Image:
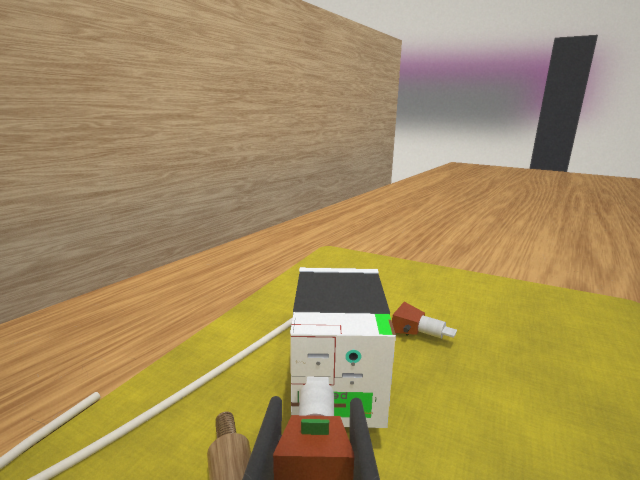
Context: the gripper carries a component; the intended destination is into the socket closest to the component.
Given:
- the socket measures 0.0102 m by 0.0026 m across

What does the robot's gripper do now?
It's lined up and straight, so slide it straight in.
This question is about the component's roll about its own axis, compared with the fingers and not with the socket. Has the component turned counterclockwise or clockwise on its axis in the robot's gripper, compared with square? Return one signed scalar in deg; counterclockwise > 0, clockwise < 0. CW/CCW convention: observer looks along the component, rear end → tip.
0
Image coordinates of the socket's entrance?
(318, 355)
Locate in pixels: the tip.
(317, 378)
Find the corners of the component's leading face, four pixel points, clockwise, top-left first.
(307, 376), (328, 377), (328, 381), (307, 380)
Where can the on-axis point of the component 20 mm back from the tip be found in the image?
(316, 413)
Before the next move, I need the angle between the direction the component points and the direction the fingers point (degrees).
19
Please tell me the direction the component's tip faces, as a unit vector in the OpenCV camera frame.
[0.01, -0.32, 0.95]
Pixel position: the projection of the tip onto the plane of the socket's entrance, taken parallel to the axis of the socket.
(318, 355)
